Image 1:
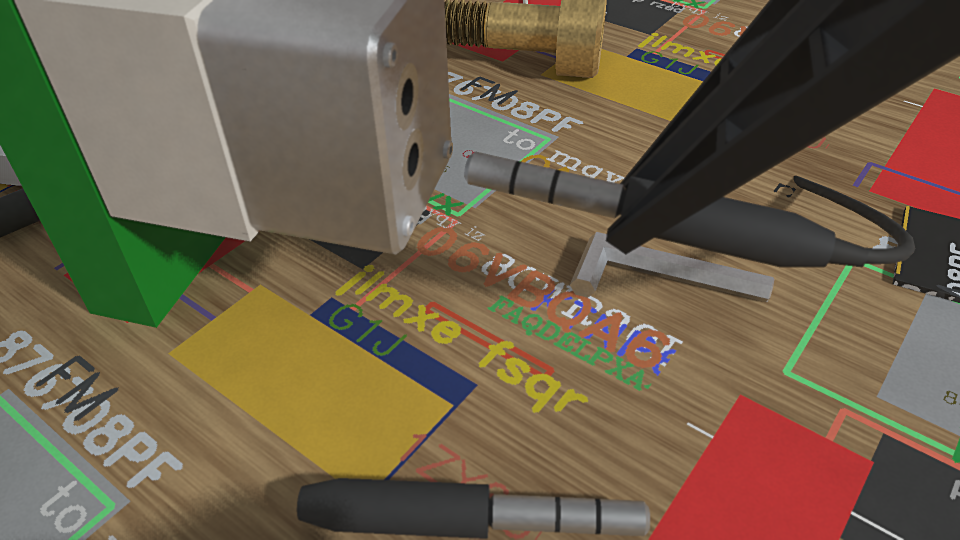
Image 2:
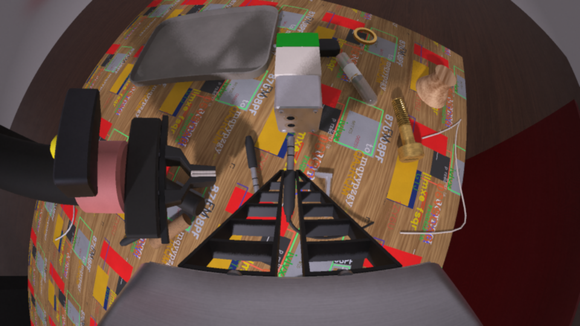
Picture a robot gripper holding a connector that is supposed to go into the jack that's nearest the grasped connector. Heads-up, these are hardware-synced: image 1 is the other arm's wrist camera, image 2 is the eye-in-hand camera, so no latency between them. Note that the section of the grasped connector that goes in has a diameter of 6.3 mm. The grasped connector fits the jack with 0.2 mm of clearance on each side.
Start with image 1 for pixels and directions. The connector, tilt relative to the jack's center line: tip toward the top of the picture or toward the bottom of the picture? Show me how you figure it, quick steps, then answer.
Tip at (467,166)
50 mm back along its center line: (735,228)
If it were straight, that would be at (740,207)
The difference has a component of 21.3 px toward the bottom of the picture
At about 5.68 px/mm, that's 21.3 / 5.68 = 3.8 mm
Its rear end leans asin(3.8 / 50) = 4° that way, so its tip points toward the top of the picture
Final answer: up
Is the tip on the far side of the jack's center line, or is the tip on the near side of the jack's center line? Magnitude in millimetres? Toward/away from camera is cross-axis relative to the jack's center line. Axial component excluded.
0.0 mm
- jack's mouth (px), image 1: (413,159)
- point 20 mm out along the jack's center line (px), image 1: (514,174)
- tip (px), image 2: (291,136)
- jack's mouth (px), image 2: (291,125)
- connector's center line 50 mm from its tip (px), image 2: (289,195)
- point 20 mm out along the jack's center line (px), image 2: (291,146)
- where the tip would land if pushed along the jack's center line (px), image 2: (291,125)
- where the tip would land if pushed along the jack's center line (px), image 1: (413,158)
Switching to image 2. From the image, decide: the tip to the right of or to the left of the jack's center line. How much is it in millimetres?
right, 0.1 mm
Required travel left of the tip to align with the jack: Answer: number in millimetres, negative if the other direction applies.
0.1
